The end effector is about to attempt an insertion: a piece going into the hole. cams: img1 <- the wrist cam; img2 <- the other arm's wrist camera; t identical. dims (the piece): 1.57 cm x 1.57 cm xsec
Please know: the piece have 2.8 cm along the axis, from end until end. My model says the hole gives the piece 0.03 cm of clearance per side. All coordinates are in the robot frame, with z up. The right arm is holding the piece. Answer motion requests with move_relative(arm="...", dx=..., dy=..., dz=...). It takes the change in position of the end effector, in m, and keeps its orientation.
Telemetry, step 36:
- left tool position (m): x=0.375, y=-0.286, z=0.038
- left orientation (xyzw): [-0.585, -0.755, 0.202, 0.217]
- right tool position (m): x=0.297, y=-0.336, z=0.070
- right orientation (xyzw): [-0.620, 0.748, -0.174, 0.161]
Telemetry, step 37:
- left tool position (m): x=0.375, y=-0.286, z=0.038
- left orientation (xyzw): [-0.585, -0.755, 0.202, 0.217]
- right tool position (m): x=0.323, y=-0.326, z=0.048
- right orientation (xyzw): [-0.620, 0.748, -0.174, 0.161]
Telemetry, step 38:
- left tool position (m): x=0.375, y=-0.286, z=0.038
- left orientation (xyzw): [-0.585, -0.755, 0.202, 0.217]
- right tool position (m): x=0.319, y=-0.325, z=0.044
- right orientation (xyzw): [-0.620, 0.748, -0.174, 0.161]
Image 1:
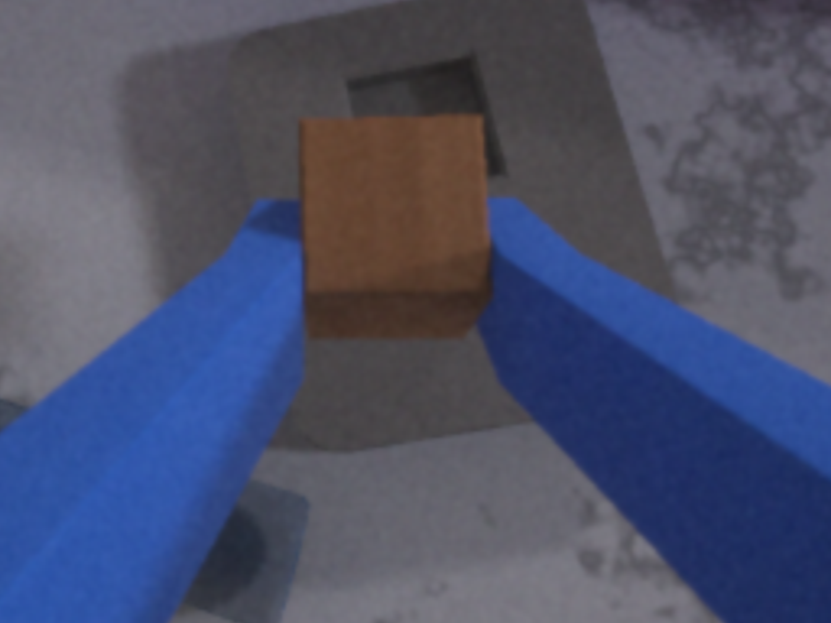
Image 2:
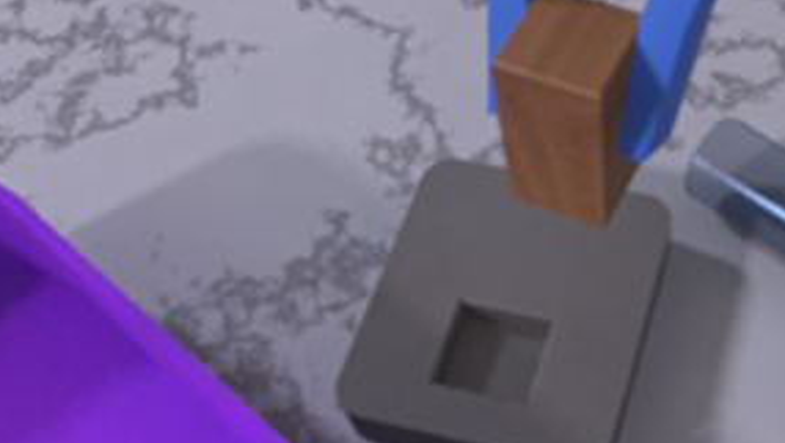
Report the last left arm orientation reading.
[-0.585, -0.755, 0.202, 0.217]
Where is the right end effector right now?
x=0.319, y=-0.325, z=0.044
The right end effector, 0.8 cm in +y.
move_relative(arm="right", dx=0.000, dy=0.008, dz=0.000)
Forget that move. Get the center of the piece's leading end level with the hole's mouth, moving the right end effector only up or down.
move_relative(arm="right", dx=0.000, dy=0.000, dz=-0.023)
